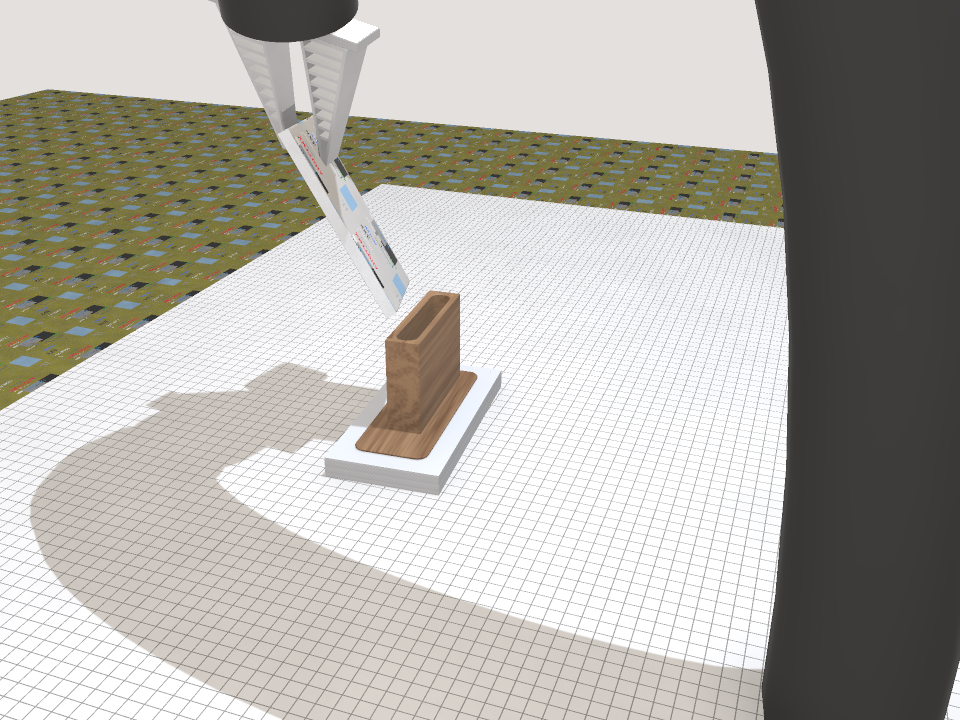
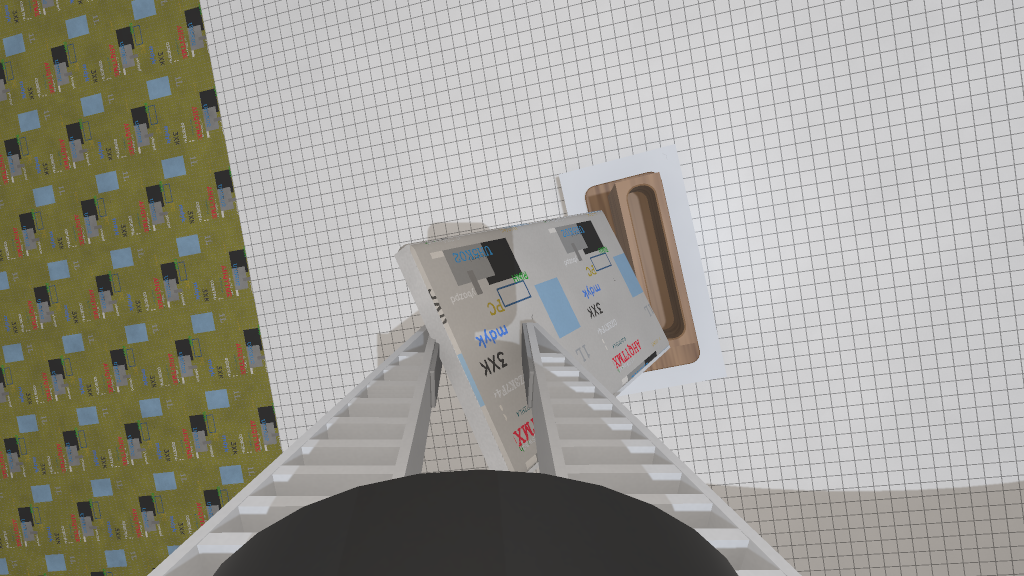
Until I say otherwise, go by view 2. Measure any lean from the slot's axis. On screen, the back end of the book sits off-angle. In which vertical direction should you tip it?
Up
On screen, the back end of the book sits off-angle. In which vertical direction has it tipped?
Down
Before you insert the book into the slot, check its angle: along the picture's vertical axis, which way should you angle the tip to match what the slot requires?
Down
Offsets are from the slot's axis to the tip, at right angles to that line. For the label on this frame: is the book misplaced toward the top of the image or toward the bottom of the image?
Bottom
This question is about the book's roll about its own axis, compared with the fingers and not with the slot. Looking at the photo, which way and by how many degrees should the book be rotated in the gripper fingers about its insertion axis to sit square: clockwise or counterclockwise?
clockwise, 33.7°
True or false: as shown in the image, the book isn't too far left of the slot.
False
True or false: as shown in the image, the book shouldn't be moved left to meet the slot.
True
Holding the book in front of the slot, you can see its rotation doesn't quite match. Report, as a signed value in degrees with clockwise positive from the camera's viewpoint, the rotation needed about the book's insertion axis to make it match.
+14.5 degrees
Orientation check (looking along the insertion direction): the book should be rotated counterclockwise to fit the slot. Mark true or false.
False
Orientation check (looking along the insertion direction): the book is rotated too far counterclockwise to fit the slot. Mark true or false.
True
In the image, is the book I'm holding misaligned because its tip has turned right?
Yes
